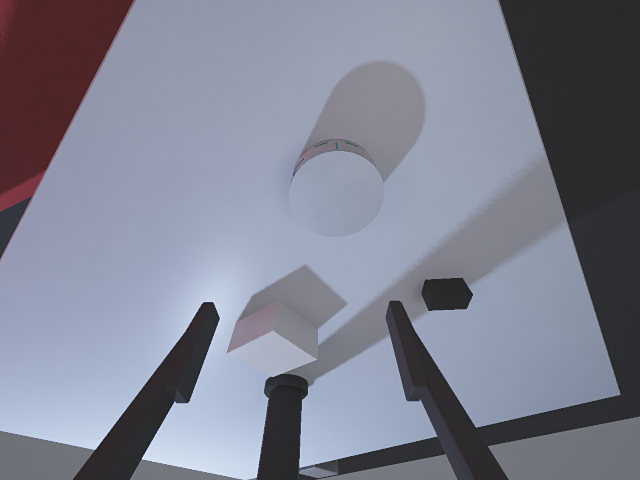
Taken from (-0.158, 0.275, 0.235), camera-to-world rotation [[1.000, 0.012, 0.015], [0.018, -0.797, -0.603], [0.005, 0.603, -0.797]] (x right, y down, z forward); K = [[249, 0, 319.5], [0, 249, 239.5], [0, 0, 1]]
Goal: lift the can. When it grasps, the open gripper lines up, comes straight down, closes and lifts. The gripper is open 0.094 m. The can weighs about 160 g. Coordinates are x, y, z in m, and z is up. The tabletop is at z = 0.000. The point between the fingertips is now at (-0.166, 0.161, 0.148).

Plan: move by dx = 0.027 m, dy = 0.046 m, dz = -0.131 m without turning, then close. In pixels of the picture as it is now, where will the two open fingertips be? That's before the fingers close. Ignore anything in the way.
(285, 150) and (394, 150)

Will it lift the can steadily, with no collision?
No

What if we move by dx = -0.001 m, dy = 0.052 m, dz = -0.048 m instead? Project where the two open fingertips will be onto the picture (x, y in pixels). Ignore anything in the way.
(221, 186) and (383, 184)

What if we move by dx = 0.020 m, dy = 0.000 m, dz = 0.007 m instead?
(251, 321) and (428, 320)

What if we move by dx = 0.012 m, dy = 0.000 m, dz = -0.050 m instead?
(256, 252) and (387, 251)

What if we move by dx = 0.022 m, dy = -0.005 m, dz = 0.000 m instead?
(258, 316) and (423, 315)
